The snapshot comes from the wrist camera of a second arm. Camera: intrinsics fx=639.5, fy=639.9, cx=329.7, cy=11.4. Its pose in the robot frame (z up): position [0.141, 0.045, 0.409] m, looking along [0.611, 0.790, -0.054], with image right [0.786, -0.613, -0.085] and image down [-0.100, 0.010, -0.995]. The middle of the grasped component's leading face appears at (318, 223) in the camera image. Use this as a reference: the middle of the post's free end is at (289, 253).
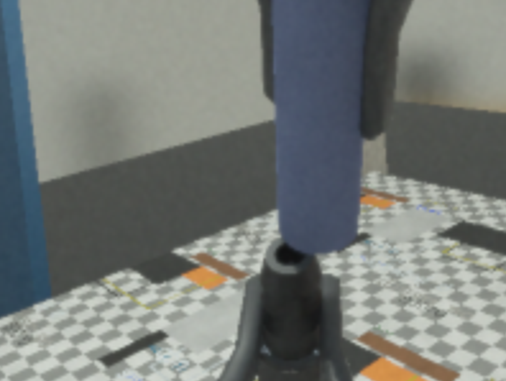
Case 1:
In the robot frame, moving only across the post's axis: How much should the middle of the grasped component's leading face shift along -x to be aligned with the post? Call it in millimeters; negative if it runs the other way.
8
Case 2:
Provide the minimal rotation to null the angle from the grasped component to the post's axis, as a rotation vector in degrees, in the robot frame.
[-2, 0, 0]
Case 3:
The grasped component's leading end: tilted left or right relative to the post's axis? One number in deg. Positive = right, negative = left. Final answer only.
-1
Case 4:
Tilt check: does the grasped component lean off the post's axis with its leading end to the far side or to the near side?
far side
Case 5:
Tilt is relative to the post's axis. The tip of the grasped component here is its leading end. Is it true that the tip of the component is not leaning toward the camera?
Yes
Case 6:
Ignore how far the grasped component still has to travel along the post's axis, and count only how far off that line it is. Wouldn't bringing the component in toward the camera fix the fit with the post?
Yes
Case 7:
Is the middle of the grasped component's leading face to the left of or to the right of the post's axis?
right
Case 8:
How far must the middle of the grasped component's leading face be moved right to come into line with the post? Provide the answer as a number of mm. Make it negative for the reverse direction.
-5
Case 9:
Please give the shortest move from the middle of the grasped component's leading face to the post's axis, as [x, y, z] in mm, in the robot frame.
[-7.8, -1.8, -2.2]
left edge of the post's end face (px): (265, 255)
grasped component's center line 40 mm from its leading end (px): (321, 31)
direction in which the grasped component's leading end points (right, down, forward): [-0.02, 0.89, 0.46]
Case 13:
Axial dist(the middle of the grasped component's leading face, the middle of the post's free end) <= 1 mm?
yes
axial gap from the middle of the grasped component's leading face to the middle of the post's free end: 0 mm
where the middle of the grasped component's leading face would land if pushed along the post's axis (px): (318, 225)
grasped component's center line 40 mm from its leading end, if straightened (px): (316, 28)
